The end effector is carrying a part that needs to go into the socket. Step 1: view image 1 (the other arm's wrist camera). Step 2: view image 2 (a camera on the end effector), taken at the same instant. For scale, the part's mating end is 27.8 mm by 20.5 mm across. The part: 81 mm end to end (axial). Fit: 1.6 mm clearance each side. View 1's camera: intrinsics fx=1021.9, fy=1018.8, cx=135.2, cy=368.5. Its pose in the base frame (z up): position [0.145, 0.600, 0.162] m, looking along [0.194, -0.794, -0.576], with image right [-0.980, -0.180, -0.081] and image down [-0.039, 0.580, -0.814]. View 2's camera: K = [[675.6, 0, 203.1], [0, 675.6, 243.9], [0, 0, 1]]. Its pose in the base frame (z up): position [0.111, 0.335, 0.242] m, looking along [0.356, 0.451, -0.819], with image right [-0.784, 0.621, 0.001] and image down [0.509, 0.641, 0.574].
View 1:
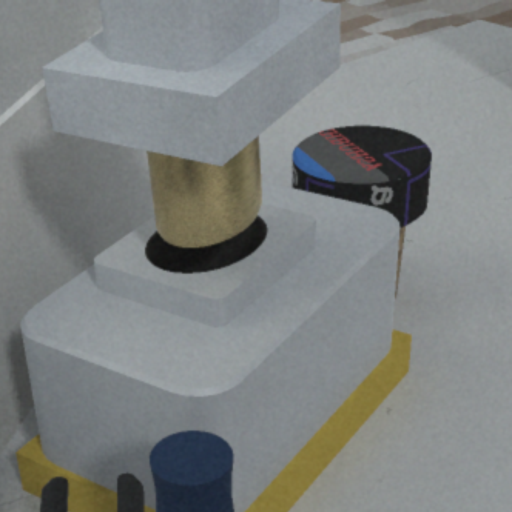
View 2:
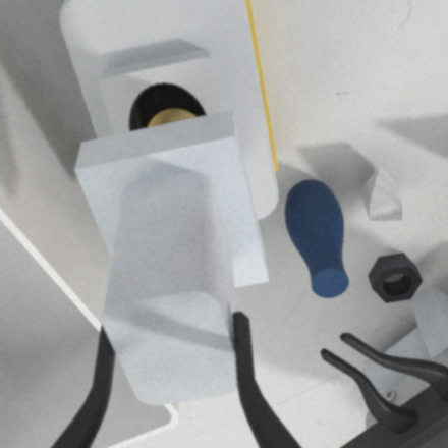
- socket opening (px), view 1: [206, 238]
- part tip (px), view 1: [209, 216]
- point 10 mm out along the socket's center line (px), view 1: [204, 198]
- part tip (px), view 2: [180, 148]
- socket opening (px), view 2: [170, 132]
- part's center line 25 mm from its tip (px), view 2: [179, 195]
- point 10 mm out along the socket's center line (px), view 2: [168, 147]
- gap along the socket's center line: 7.4 mm
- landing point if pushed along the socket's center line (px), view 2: [180, 137]
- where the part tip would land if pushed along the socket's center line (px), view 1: [211, 246]
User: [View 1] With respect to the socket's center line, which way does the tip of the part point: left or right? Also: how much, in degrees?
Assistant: 2.2° right
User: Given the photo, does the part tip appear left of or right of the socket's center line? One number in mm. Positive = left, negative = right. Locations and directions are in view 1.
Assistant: -0.9
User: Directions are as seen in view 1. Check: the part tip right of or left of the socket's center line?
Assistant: right
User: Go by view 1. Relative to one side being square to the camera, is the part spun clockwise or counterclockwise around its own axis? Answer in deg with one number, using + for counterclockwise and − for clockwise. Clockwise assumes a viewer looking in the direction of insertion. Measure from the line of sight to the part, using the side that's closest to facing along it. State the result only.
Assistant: -34.7
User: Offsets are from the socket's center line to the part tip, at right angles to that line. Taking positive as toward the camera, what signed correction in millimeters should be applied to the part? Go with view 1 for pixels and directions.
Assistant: -3.5 mm
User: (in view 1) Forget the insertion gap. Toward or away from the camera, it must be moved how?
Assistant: Away from the camera
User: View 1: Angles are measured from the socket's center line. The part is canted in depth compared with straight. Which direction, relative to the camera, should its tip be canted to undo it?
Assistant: Toward the camera
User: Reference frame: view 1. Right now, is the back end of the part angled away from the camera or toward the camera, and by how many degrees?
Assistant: Toward the camera, 3.0 degrees
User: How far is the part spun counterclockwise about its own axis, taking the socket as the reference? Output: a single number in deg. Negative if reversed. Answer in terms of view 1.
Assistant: 1.2
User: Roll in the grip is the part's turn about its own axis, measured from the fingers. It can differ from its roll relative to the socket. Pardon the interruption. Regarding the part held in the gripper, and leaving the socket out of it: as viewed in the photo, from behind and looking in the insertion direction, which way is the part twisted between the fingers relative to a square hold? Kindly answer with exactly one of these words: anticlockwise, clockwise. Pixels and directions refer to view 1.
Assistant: anticlockwise
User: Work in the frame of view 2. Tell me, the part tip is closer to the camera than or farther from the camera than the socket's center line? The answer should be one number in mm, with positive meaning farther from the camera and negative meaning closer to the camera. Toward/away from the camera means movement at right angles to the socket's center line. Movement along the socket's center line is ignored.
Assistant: 1.4
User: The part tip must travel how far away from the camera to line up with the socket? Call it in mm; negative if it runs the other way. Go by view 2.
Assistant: -1.4
